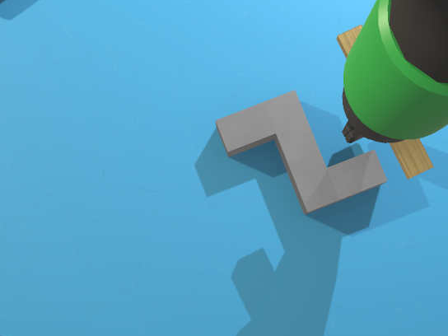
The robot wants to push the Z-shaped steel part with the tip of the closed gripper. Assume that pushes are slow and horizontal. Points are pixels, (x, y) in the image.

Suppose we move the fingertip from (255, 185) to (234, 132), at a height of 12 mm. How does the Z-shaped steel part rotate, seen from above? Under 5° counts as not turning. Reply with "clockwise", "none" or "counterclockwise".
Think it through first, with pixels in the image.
In the image, it goes mostly up.
The center of mass is at (299, 153).
The push's line passes left of the center of mass.
Pushing up, left of the center of mass, turns it clockwise.
Answer: clockwise
